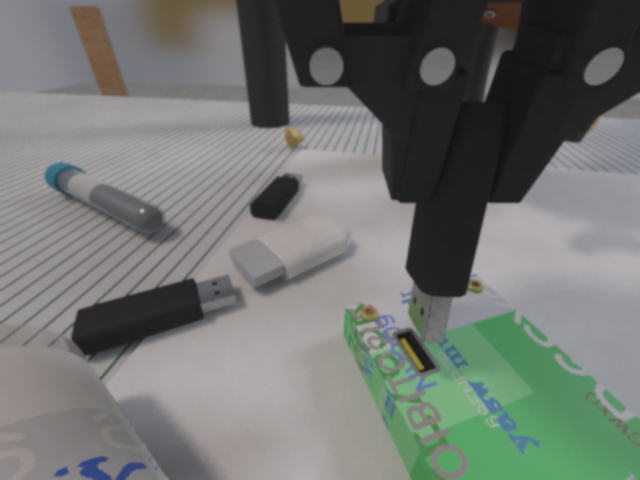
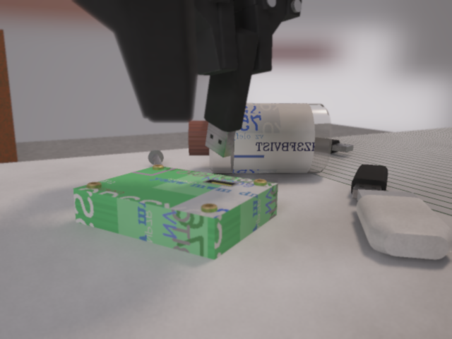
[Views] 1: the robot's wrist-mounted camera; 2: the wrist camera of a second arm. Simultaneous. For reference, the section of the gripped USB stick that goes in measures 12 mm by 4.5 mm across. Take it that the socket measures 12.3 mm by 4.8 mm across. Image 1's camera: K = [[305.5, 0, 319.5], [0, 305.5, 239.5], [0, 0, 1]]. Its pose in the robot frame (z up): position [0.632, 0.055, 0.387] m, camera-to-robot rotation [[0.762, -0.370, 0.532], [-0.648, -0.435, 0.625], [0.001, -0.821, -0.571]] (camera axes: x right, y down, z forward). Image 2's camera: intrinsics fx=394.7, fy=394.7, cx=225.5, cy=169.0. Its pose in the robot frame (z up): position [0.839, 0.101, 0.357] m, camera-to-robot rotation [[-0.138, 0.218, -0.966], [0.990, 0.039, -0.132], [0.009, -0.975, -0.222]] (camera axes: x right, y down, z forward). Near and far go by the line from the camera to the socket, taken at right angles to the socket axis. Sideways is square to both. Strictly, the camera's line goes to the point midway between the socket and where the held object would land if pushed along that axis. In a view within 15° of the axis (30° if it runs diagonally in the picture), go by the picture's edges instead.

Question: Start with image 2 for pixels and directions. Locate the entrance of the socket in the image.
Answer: (220, 182)

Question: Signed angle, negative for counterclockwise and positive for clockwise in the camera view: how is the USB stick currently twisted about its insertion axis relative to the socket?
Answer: 18°

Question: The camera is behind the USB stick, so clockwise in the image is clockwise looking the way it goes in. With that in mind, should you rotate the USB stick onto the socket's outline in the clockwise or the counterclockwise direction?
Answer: Rotate it in the counterclockwise direction.

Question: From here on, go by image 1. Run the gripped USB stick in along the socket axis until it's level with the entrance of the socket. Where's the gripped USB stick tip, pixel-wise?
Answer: (414, 360)

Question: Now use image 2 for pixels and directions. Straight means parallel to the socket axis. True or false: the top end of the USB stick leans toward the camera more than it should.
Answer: True

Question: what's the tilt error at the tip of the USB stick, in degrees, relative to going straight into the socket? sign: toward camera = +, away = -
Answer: -16°

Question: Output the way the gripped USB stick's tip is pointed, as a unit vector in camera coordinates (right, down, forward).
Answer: [-0.16, 0.87, 0.47]

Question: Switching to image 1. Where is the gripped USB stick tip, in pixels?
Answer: (423, 327)

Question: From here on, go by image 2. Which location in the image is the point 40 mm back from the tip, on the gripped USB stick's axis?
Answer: (234, 52)

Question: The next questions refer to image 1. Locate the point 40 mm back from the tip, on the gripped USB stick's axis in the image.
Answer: (458, 151)

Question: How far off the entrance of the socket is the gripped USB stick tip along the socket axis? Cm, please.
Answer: 1.28 cm

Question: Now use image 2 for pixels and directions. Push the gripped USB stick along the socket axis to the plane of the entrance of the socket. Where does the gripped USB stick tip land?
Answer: (217, 181)

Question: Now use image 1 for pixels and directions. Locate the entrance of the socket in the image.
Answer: (415, 350)

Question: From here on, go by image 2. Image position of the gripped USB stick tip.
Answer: (217, 150)

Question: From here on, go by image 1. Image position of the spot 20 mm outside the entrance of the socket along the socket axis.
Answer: (430, 297)

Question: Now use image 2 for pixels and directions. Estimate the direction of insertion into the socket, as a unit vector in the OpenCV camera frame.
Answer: [-0.01, 0.98, 0.22]

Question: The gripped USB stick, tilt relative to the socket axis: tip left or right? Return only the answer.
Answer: Left

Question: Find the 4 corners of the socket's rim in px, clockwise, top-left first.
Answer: (204, 182), (211, 179), (236, 183), (230, 186)

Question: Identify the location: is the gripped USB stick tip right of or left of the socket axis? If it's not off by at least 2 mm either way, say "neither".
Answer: neither

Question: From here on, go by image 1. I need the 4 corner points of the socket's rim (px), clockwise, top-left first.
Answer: (395, 334), (410, 330), (436, 368), (420, 373)

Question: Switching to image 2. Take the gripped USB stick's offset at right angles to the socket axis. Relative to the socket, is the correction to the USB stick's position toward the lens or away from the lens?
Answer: Toward the lens

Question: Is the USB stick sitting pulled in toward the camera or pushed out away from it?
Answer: Pushed out away from the camera, 2.8 mm.

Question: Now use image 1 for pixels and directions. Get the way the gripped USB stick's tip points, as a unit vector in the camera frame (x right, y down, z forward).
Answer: [-0.07, 0.95, 0.30]

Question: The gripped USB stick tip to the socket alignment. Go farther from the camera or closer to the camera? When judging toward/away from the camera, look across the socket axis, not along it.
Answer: Farther
